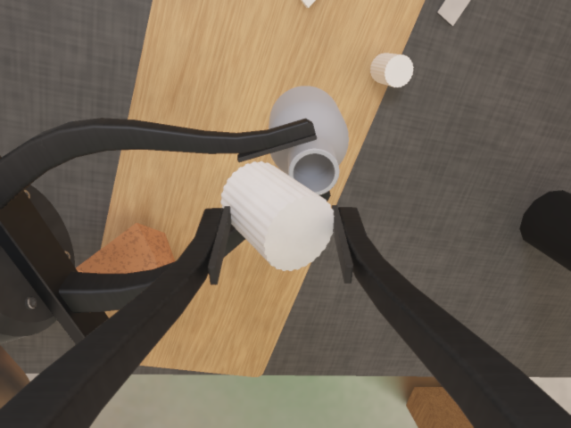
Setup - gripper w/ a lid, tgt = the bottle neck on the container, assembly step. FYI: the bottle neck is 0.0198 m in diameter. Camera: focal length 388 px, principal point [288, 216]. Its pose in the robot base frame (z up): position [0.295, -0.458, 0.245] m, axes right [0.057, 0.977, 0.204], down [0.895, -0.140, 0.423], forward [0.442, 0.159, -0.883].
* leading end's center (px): [253, 195]
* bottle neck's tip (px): [313, 173]
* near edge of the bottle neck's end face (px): [314, 149]
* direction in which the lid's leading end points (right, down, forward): [-0.53, -0.43, 0.73]
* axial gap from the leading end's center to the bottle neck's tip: 16.6 mm
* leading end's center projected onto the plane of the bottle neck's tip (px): [256, 176]
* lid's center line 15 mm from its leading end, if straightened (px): [250, 216]

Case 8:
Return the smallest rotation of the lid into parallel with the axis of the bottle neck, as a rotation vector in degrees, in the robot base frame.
[31, -2, -2]

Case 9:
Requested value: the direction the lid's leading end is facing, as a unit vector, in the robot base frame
[-0.09, -0.34, -0.94]

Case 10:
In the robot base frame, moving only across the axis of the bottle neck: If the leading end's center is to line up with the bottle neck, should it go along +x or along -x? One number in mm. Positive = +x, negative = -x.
0.1

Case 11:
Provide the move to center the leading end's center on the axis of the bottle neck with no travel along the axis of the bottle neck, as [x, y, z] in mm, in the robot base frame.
[0.1, 21.9, 4.3]

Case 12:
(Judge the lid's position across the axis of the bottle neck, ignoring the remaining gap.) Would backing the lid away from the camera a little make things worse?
Yes

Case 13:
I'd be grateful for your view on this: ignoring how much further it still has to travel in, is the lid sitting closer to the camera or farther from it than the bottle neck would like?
farther

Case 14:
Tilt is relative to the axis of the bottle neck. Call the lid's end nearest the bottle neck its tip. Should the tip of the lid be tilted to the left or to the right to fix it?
The tip should be tilted to the right.

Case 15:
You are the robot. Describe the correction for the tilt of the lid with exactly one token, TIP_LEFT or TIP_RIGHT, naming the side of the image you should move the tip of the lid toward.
TIP_RIGHT

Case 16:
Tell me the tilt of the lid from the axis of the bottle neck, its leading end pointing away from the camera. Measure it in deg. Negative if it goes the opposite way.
-1
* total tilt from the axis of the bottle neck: 31 degrees
